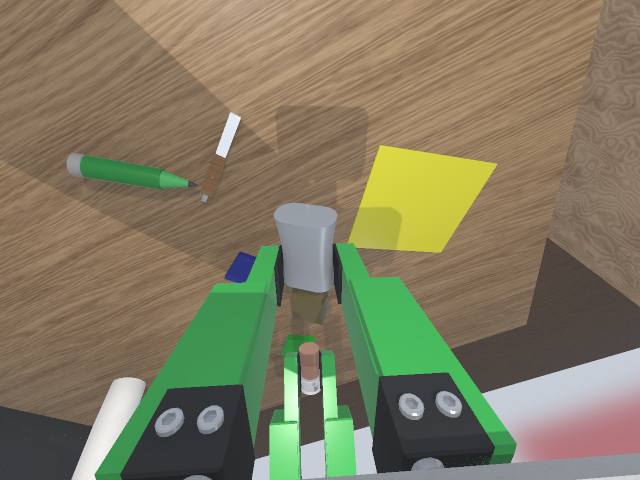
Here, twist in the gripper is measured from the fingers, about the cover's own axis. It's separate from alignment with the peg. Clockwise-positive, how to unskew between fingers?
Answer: -19°

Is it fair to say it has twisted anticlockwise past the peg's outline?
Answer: No

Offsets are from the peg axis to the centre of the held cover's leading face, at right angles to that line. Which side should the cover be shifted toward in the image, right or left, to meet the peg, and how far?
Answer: Left, 2.5 mm

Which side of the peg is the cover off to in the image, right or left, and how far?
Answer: Right, 2.5 mm

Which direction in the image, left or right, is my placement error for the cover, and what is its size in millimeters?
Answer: Right, 2.5 mm
